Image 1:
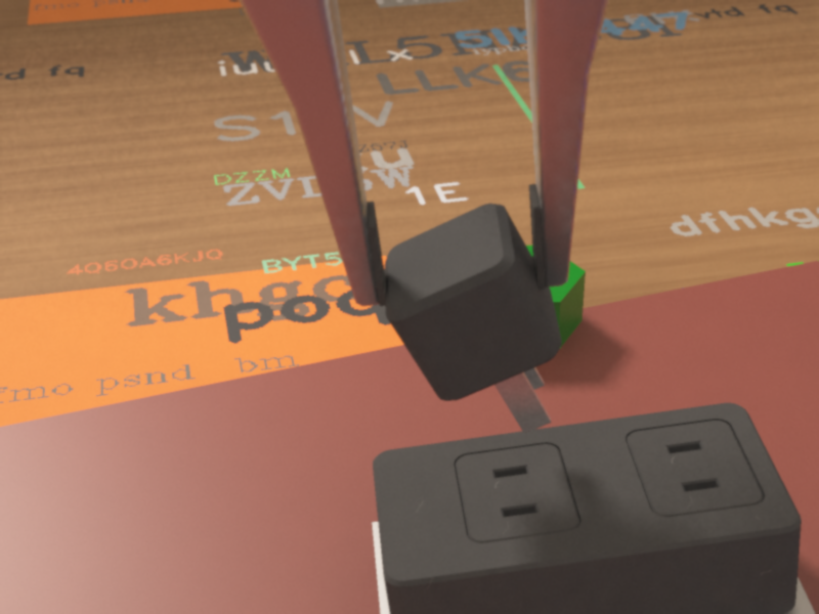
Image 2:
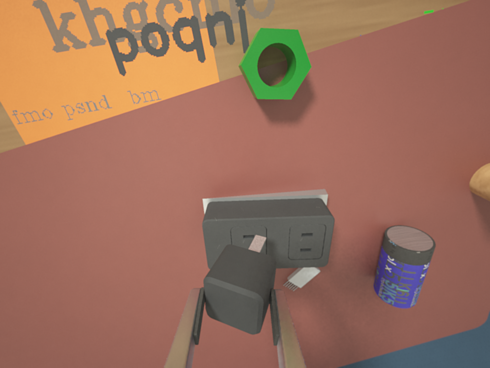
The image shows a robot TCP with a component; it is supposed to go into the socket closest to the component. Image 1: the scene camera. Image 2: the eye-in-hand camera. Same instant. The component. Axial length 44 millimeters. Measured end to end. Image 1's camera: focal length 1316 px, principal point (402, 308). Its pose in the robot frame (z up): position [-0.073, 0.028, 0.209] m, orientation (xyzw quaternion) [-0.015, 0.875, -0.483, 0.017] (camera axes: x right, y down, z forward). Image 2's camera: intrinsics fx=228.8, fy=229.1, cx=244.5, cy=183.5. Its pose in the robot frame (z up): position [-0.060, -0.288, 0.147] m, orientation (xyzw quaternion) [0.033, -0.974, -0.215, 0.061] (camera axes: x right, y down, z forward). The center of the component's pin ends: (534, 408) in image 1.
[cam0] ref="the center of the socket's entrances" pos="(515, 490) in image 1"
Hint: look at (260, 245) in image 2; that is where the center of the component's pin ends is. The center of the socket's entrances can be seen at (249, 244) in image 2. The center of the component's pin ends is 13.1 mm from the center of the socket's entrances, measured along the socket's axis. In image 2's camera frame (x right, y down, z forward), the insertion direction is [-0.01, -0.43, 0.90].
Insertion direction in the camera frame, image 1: [0.11, 0.84, 0.54]
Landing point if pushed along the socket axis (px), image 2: (259, 231)
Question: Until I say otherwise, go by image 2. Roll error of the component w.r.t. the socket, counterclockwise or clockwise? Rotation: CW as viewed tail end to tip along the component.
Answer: Clockwise
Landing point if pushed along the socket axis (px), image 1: (538, 455)
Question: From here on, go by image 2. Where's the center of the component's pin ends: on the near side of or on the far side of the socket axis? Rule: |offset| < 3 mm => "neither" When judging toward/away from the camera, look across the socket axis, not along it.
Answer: Near side
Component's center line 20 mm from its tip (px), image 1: (494, 341)
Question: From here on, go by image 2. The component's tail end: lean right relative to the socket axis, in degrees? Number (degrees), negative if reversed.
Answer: -21
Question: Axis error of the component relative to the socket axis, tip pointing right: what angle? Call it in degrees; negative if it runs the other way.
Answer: 21
